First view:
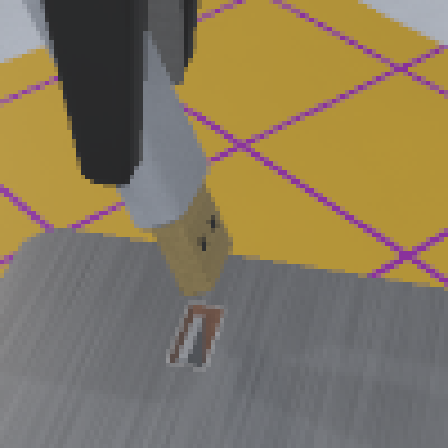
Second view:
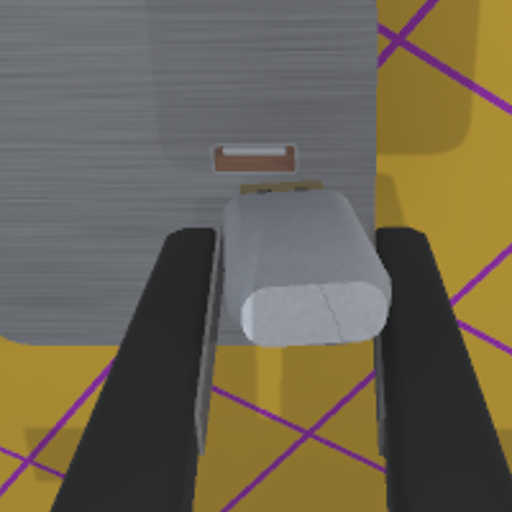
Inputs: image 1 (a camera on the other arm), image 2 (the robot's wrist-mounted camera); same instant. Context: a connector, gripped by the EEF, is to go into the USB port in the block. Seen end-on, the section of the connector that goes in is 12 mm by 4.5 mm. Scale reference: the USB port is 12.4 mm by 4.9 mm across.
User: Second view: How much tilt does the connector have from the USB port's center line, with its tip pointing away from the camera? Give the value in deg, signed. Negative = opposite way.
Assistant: 27
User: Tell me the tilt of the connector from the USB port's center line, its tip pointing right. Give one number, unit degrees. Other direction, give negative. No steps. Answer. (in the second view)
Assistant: -4
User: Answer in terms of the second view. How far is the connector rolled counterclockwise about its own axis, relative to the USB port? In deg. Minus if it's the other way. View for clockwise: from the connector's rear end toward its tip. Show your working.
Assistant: Across its tip, its midline runs from [240, 199] to [321, 194]
Matched to the USB port, that would run from [240, 199] to [321, 194]
So it's rolled about 0°
So: 0
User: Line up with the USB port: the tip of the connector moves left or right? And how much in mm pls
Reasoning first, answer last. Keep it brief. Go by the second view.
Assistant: Tip at [281, 196], USB port at [254, 158]
Gap along the axis ≈ 8.3 mm
Pushed straight in, it lands at [282, 162]
Its miss has a component of 28.7 px right
Scale that way ≈ 6.52 px/mm
Offset = 28.7 / 6.52 = 4.4 mm
So: Left, 4.4 mm
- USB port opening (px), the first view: [196, 334]
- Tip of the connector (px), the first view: [209, 271]
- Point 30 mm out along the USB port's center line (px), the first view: [197, 157]
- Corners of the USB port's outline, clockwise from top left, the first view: [190, 303], [224, 309], [203, 368], [168, 361]
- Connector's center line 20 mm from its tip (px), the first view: [149, 145]
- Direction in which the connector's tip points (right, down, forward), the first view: [0.42, 0.79, 0.45]
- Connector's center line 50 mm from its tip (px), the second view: [313, 310]
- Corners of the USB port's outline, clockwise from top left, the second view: [212, 146], [294, 145], [295, 171], [215, 171]
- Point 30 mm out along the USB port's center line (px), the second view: [242, 299]
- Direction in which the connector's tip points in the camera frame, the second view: [-0.07, -0.12, 0.99]
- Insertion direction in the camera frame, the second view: [0.03, -0.55, 0.83]
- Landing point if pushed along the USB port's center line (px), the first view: [209, 315]
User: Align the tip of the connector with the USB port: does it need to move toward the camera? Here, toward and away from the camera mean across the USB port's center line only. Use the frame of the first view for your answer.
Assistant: Yes
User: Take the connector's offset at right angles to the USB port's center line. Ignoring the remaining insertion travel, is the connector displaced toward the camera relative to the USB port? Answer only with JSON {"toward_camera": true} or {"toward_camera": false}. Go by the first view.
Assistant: {"toward_camera": false}
